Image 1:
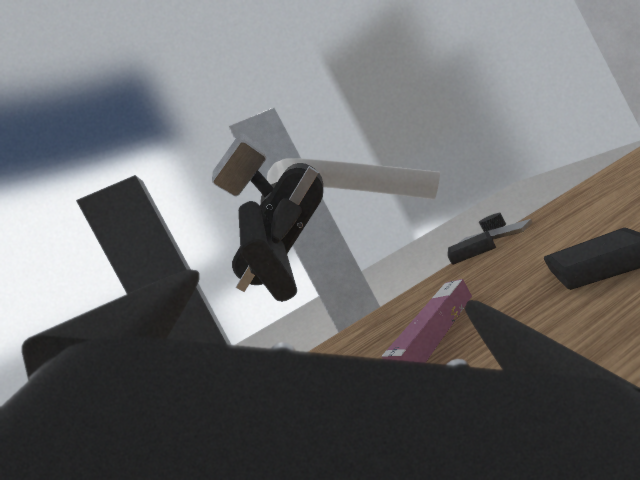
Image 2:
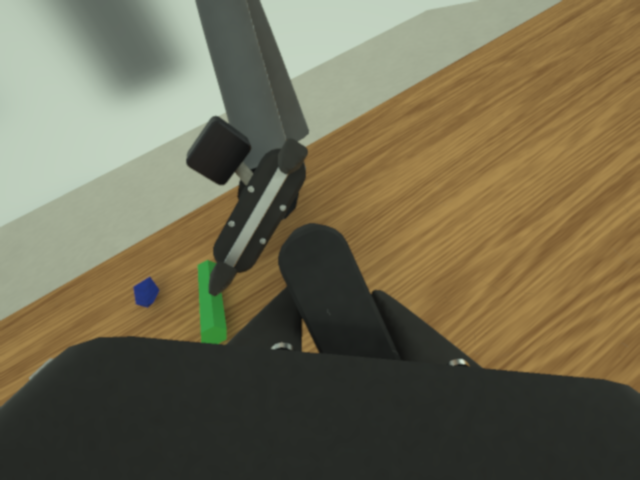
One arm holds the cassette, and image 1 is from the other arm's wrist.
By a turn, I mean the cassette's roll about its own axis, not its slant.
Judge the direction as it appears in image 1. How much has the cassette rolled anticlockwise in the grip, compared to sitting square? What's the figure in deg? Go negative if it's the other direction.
-31.8

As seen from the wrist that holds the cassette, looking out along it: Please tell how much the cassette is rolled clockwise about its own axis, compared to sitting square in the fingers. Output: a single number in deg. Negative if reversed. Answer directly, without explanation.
-31.8
